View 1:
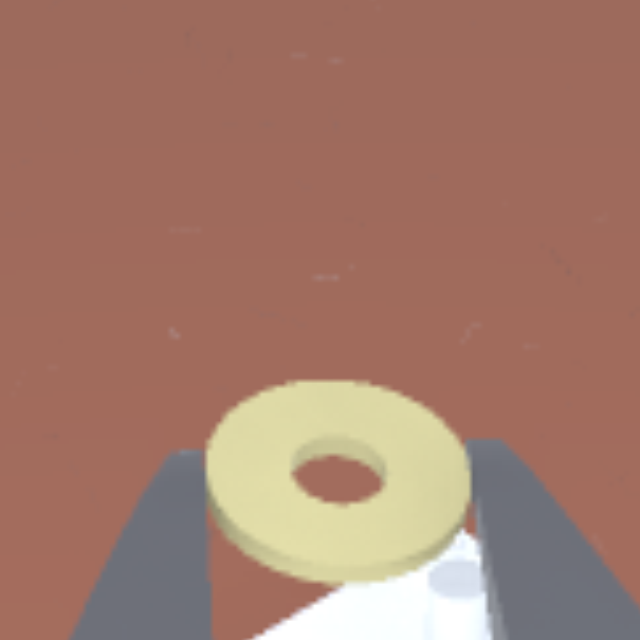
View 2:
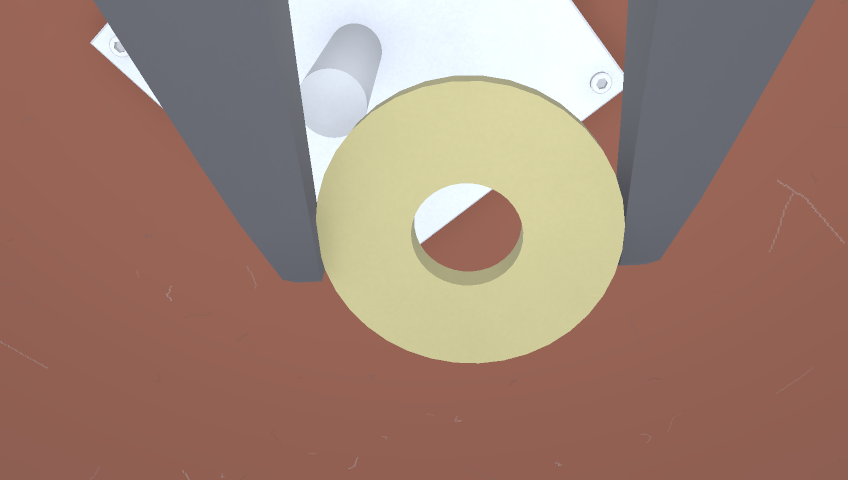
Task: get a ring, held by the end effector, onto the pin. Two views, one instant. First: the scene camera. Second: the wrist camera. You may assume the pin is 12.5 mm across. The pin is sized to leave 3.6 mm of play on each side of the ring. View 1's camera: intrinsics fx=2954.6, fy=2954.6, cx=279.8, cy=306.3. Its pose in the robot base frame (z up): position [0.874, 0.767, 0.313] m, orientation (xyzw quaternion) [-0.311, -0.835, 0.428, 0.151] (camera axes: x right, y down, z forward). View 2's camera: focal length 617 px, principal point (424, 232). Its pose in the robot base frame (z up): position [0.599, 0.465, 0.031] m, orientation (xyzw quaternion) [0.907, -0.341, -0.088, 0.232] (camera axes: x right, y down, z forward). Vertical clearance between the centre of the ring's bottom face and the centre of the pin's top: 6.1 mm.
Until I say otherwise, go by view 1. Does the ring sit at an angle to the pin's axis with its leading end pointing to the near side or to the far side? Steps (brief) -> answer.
Leading end at (336, 489)
10 mm back along its center line: (340, 453)
If it were straight, that would be at (336, 450)
The difference has a component of 2.5 px to the near side
At about 3.14 px/mm, that's 2.5 / 3.14 = 0.8 mm
Its rear end leans asin(0.8 / 10) = 5° that way, so its leading end points to the far side
Answer: Far side
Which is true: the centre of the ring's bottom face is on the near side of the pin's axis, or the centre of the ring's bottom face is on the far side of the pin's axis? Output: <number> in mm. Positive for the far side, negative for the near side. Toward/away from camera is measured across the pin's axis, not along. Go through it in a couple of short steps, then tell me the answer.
View 1: leading end at (336, 489), pin at (459, 579)
View 2: leading end at (467, 223), pin at (331, 104)
Let g be the gap along the axis, d the offset away from view 1's camera, and s the offset to the right in view 1
s ≈ -24.8 mm
In view 1 it looks 17.3 mm out along the axis: 0.75 g + 0.66 d + 0.02 s = 17.3
In view 2 it looks 9.0 mm out along the axis: 0.32 g + 0.86 d + 0.4 s = 9.0
Solving: g = 6.5 mm, d = 19.6 mm
Answer: 19.6
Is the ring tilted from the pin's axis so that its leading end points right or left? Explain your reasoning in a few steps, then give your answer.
Leading end at (336, 489)
10 mm back along its center line: (340, 453)
If it were straight, that would be at (336, 450)
The difference has a component of 4.5 px right
At about 5.0 px/mm, that's 4.5 / 5.0 = 0.9 mm
Its rear end leans asin(0.9 / 10) = 5° that way, so its leading end points left
Answer: Left
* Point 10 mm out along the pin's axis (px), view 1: (460, 540)
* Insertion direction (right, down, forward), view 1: [0.01, 0.81, 0.59]
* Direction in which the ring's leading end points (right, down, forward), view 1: [-0.07, 0.76, 0.65]
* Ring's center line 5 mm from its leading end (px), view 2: (466, 235)
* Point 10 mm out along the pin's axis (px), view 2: (323, 122)
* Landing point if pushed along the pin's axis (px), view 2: (465, 208)
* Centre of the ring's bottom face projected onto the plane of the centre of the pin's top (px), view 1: (336, 512)
